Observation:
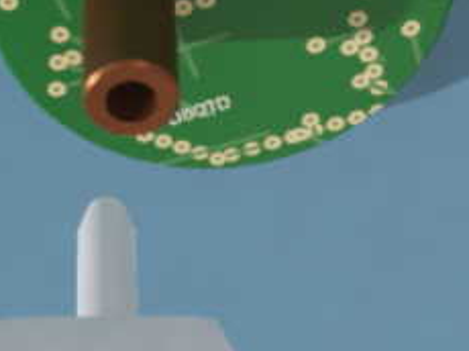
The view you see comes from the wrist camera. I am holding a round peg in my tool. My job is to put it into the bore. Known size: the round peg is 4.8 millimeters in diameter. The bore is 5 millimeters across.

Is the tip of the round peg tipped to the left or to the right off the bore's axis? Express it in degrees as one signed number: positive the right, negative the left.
0
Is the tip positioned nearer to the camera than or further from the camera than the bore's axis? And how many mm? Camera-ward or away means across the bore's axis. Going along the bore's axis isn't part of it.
nearer, 2.8 mm
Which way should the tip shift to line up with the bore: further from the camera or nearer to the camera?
further
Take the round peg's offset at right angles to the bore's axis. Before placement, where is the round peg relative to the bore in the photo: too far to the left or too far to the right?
It's too far to the left.
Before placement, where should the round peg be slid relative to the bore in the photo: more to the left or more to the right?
It should be slid more to the right.
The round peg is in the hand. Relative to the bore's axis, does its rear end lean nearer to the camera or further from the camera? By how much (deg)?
nearer, 3 deg
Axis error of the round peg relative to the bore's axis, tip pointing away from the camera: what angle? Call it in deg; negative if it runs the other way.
3
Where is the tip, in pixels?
[106, 210]
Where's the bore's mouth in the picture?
[131, 102]
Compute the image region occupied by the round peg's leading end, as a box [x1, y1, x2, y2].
[87, 196, 125, 224]
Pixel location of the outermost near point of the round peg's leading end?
[106, 196]
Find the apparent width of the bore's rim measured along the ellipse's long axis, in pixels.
54 px
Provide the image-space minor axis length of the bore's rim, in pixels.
41 px
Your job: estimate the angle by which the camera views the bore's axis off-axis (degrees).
41 deg
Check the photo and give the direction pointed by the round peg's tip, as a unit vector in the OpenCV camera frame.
[-0.02, -0.79, 0.62]
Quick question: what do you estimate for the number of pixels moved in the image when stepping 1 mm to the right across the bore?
10.7
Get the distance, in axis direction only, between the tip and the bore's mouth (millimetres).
16.7 mm
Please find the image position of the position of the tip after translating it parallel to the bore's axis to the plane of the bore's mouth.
[105, 78]
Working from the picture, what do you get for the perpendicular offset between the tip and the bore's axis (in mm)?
3.7 mm
